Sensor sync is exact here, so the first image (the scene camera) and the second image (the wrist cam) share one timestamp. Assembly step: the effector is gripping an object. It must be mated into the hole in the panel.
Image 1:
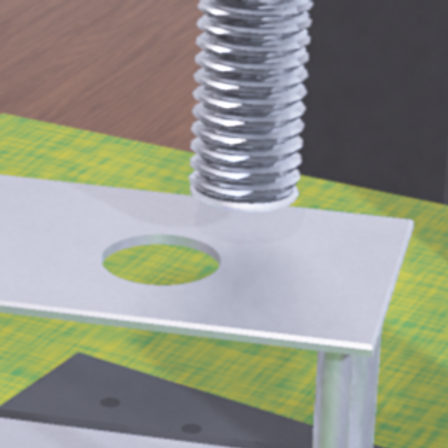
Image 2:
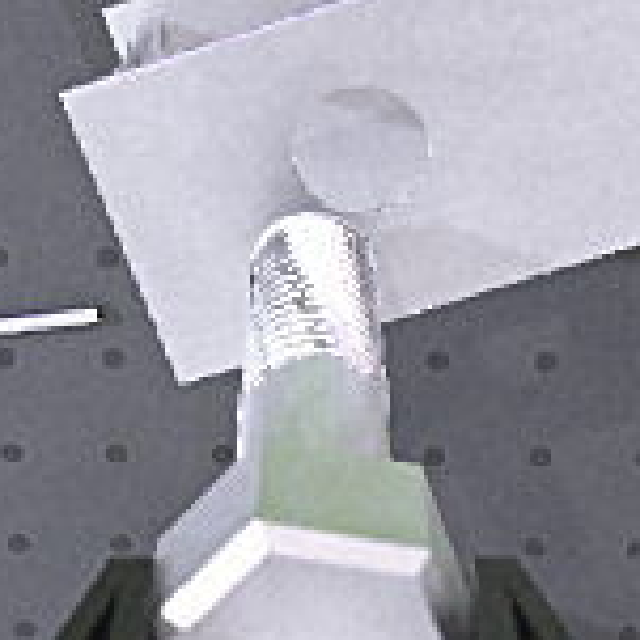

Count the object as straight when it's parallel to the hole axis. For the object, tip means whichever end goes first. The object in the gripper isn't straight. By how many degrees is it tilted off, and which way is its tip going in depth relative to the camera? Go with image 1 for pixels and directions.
3.4°, tip toward the camera
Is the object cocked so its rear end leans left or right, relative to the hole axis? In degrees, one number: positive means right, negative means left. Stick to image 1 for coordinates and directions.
+1.5
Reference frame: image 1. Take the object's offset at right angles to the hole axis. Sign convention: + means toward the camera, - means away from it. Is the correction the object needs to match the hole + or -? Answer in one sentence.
The correction is +.
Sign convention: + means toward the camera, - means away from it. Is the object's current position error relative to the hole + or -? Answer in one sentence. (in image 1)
The error is -.
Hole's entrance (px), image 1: (161, 259)
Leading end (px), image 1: (243, 195)
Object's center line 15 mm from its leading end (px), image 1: (249, 95)
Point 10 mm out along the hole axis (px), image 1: (162, 194)
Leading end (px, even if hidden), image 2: (313, 267)
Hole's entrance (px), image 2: (360, 152)
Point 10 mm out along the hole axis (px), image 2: (362, 178)
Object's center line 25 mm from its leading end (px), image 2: (313, 366)
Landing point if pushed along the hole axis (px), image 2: (314, 247)
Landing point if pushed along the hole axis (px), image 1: (241, 237)
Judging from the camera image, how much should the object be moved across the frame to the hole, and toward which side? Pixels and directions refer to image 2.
6.1 mm toward the right
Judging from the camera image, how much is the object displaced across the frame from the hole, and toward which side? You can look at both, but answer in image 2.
6.1 mm toward the left
